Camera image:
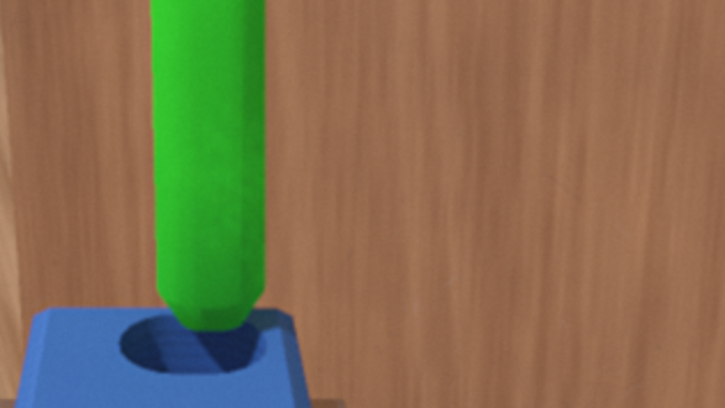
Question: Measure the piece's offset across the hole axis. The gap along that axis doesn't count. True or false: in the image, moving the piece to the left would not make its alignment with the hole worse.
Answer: True
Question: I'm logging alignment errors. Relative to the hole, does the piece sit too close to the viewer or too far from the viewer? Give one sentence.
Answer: It sits too far from the viewer.
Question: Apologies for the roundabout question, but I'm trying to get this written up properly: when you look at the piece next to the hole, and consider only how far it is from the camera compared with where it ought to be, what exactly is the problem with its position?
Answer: It's too far from the camera
